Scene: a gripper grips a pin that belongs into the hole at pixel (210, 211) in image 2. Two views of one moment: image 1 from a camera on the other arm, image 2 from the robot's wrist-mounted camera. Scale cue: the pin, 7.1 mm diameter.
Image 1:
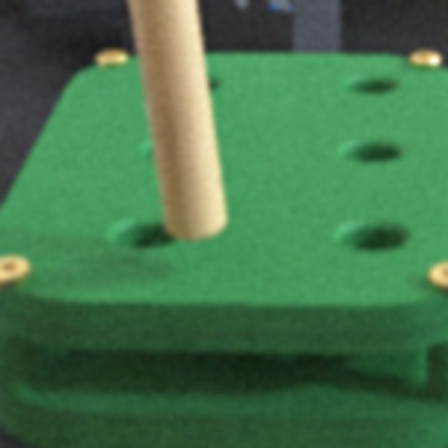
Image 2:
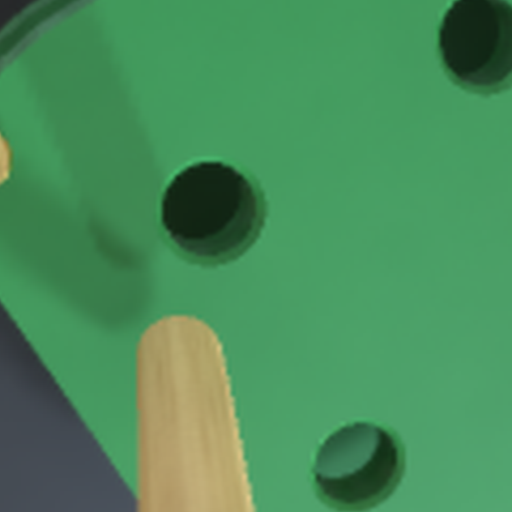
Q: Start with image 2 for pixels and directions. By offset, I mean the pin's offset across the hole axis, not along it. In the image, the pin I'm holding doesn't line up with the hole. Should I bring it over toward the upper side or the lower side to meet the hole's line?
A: upper
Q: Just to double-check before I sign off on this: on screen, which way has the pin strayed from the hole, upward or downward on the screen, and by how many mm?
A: Downward, 11.0 mm
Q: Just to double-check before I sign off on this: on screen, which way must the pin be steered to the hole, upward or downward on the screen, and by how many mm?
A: Upward, 11.0 mm
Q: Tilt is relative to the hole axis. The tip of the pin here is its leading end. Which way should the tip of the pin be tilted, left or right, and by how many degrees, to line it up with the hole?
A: Left, 9 degrees
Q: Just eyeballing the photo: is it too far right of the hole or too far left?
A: It's too far left.
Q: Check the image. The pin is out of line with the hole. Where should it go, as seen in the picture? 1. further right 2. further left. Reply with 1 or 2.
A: 1
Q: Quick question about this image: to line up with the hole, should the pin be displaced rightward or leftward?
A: It should be displaced rightward.
